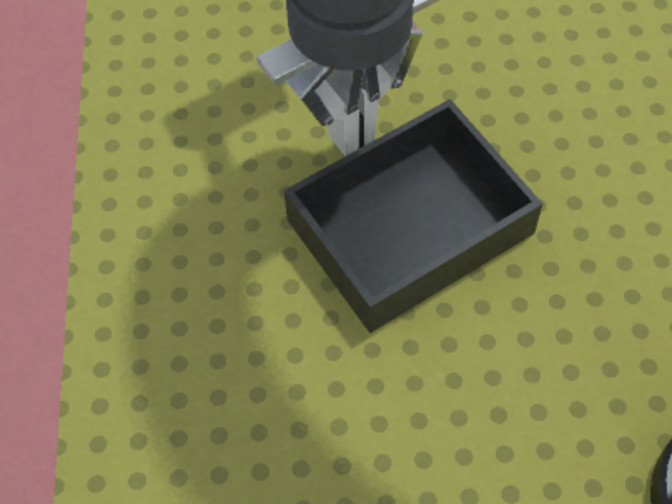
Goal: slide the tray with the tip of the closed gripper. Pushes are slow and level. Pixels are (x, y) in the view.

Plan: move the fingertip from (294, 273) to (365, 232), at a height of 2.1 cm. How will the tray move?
It slides along with almost no turn.
